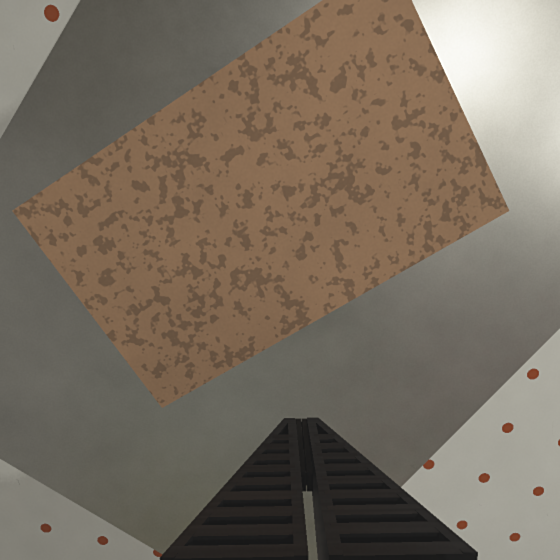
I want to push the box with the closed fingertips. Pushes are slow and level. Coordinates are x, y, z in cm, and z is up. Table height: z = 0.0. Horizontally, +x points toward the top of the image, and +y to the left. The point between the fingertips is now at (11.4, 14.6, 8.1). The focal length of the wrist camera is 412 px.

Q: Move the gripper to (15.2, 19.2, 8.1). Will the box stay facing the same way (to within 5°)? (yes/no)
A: no

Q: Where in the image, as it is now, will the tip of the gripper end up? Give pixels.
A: (160, 321)
